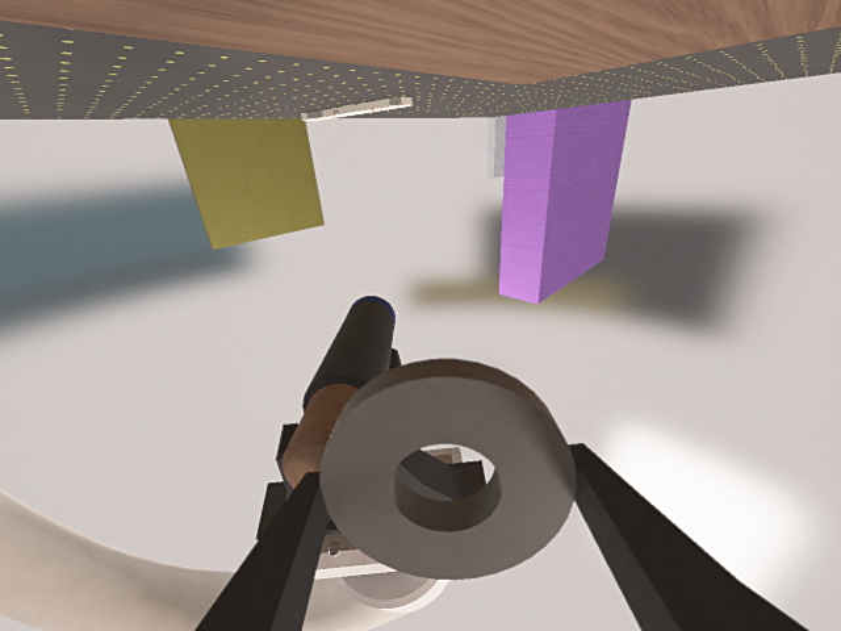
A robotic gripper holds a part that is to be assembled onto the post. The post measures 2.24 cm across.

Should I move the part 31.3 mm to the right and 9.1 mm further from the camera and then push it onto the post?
No. That move goes the wrong way. Swing the part's tail end 4° to the right, pivoting on its leading end. Shift the part 31.3 mm to the left and 9.1 mm further from the camera. Then slide it straight on.
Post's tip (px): (322, 473)
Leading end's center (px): (444, 461)
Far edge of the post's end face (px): (321, 499)
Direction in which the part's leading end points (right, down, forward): [0.05, -0.32, 0.95]
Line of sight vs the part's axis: 42°
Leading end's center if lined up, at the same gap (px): (320, 479)
